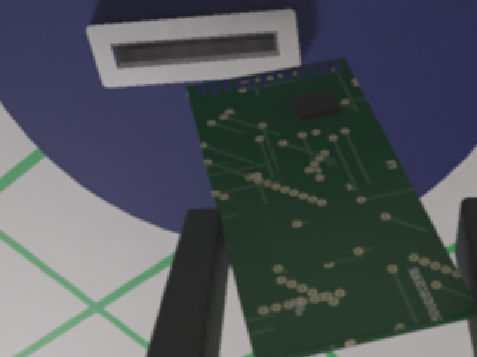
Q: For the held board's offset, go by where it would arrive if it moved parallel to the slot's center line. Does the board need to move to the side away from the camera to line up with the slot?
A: Yes
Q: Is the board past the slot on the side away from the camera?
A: No
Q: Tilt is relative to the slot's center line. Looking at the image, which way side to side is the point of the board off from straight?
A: Left
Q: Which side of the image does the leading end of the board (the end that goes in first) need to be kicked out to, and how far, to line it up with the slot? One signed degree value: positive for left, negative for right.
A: -14.8°
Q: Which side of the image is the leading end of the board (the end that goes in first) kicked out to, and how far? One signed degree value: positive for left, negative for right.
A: 14.8°
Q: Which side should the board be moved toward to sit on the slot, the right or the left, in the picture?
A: left
